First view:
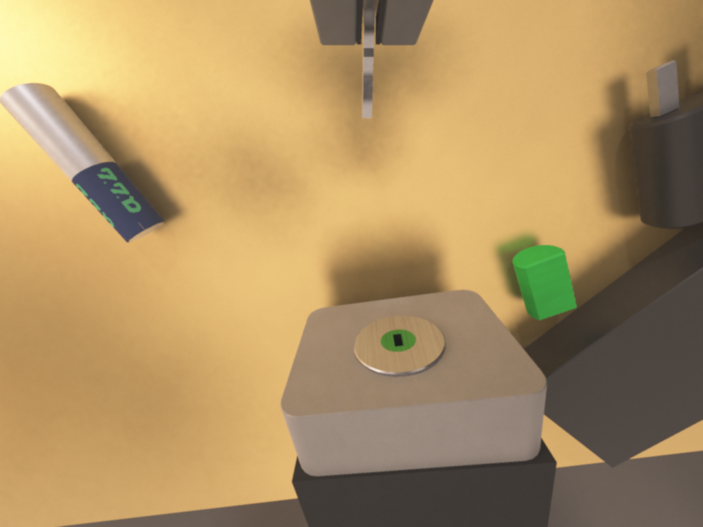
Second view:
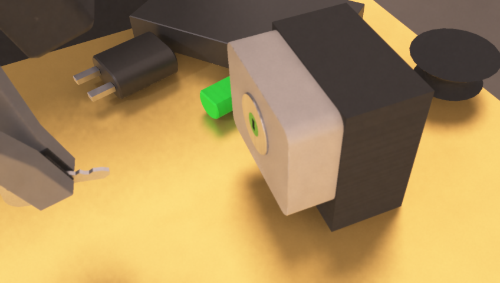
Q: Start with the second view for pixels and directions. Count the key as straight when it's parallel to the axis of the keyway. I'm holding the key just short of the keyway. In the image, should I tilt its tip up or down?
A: Up
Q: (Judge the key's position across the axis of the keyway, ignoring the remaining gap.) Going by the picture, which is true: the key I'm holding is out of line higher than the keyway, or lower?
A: lower
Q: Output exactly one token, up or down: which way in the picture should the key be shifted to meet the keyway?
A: up
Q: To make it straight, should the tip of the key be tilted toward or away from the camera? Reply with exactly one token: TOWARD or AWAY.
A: AWAY
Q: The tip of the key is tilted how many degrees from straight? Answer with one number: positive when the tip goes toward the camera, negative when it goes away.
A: +5°
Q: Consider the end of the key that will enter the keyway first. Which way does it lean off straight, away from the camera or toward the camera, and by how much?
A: Toward the camera, 5°
